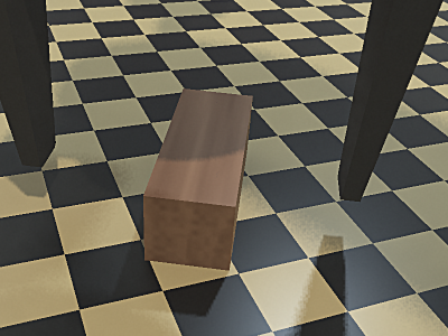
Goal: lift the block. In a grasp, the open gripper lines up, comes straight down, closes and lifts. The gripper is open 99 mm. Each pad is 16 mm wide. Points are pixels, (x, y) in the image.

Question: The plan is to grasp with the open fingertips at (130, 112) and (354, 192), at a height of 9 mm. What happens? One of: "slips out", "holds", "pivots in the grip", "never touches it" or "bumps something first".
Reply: holds
